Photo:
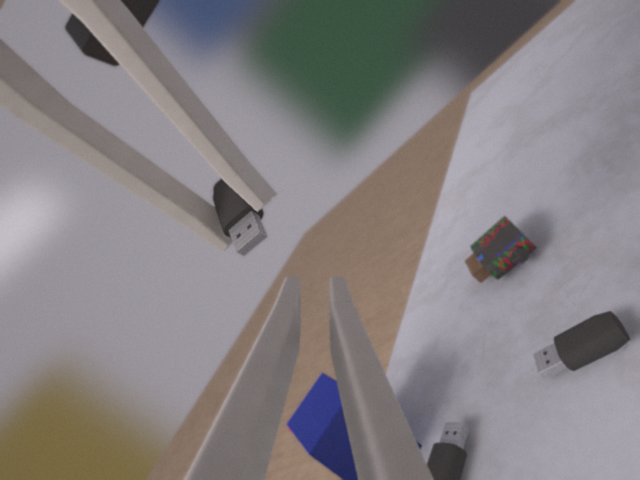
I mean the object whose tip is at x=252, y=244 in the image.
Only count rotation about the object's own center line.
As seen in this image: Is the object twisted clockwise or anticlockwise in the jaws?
Clockwise
